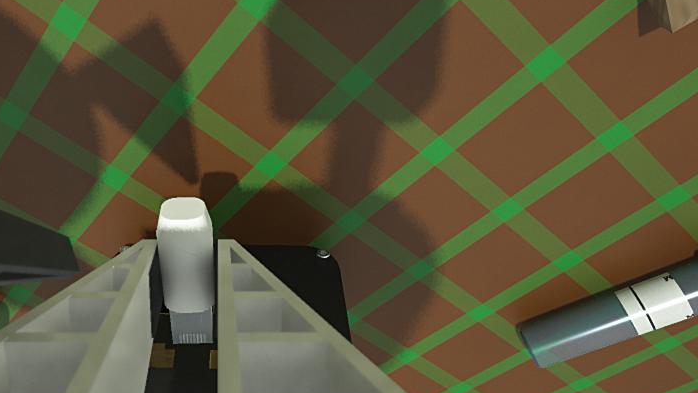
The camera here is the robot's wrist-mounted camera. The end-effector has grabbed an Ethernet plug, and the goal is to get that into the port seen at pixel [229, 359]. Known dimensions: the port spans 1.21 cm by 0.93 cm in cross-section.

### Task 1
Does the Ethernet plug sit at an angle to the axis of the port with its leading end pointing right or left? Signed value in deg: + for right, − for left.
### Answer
1
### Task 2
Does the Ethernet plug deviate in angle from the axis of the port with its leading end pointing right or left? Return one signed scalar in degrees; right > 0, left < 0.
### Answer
1
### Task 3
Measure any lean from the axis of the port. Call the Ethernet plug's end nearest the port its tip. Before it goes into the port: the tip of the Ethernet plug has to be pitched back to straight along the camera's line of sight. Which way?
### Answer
Away from the lens
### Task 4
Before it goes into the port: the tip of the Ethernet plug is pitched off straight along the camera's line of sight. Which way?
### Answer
Toward the lens
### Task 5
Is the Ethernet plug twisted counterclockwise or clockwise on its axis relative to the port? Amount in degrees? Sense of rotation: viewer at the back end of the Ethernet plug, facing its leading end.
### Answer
counterclockwise, 2°
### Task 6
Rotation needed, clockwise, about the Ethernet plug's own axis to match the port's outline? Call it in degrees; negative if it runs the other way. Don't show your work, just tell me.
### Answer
2
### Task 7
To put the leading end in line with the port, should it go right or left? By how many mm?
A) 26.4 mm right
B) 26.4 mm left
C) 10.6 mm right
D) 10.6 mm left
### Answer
C
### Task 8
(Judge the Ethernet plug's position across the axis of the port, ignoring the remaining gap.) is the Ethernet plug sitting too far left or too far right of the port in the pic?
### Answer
too far left
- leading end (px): (193, 336)
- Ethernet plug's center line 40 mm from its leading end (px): (184, 223)
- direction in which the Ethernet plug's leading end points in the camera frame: [0.04, 0.80, 0.60]
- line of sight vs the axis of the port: 37°
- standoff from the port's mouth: 12.2 mm
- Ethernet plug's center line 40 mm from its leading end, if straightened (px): (186, 233)
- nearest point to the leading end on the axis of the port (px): (229, 334)
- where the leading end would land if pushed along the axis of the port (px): (195, 361)
